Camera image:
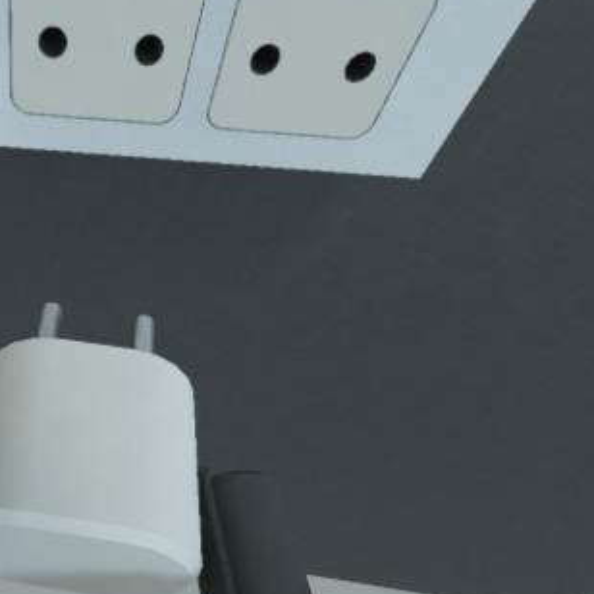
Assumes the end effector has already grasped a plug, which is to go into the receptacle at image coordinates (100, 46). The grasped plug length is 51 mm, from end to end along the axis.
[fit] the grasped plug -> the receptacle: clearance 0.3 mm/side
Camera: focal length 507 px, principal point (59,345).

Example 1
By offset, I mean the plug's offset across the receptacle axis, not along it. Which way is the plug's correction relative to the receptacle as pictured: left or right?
Right

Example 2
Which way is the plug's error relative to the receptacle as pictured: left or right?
Left

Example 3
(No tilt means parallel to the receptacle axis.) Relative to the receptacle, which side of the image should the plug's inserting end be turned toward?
Left

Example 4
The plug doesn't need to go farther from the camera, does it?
No, it doesn't.
